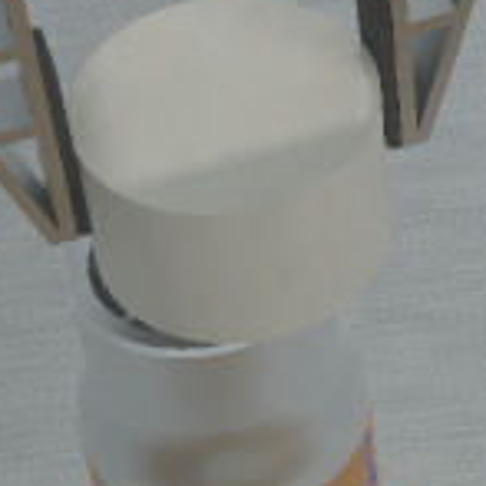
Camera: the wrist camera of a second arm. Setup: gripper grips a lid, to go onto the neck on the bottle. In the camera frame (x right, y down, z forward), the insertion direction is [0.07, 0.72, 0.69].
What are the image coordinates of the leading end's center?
[242, 231]
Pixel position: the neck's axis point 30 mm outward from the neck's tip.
[171, 106]
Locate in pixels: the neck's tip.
[197, 253]
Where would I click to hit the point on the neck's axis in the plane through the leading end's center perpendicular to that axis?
[194, 237]
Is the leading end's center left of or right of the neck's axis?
Right
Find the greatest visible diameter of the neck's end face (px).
261
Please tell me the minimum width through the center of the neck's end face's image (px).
181
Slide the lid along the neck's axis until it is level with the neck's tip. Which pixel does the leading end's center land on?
[245, 247]
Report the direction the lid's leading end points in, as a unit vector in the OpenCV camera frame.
[0.05, 0.69, 0.73]
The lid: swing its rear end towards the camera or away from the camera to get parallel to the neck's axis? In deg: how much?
3° away
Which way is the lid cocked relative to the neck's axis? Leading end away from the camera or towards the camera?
Away
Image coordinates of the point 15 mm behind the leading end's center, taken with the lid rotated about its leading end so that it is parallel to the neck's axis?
[231, 159]
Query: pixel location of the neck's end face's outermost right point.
[325, 232]
